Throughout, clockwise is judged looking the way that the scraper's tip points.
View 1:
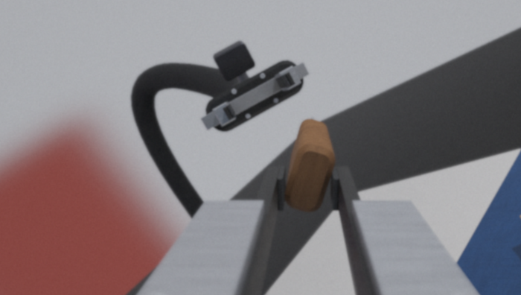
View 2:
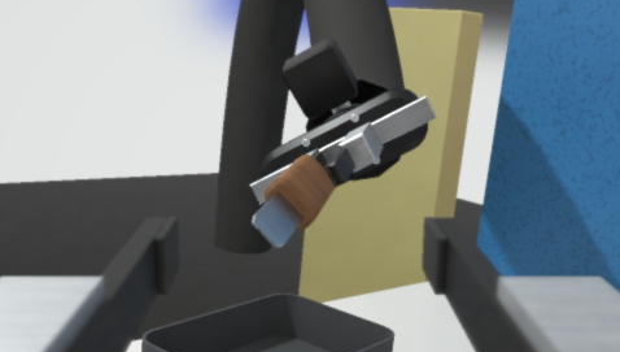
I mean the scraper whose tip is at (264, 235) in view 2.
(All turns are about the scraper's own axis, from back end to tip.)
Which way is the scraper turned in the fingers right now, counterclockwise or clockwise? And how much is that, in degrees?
clockwise, 16.8°
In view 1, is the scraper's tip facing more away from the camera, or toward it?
away
